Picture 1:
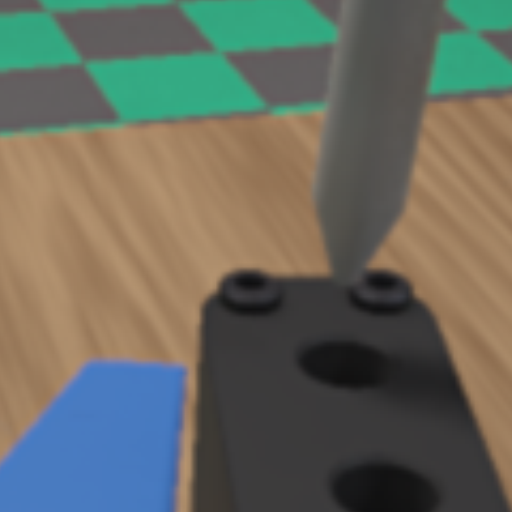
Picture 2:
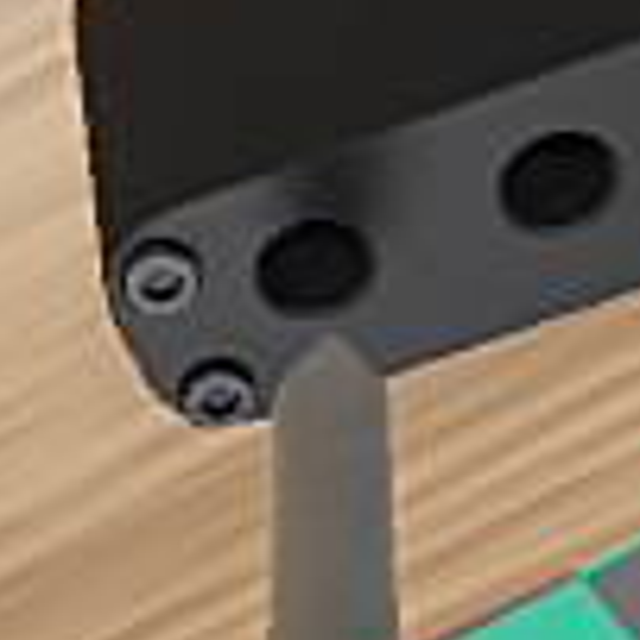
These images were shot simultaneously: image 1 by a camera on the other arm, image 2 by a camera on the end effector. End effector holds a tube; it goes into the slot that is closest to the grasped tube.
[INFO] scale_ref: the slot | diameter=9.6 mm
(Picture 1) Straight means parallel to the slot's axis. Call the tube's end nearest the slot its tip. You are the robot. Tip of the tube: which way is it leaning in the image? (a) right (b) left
b
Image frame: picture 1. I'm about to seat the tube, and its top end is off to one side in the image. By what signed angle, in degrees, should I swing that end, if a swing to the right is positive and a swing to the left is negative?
-3.4°
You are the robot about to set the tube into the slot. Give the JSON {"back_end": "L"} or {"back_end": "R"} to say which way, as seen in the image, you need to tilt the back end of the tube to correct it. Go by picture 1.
{"back_end": "L"}
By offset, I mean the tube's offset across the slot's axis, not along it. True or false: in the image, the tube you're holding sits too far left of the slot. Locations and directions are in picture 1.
True
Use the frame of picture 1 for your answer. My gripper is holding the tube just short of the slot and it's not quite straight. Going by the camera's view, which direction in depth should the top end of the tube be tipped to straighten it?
Toward the camera
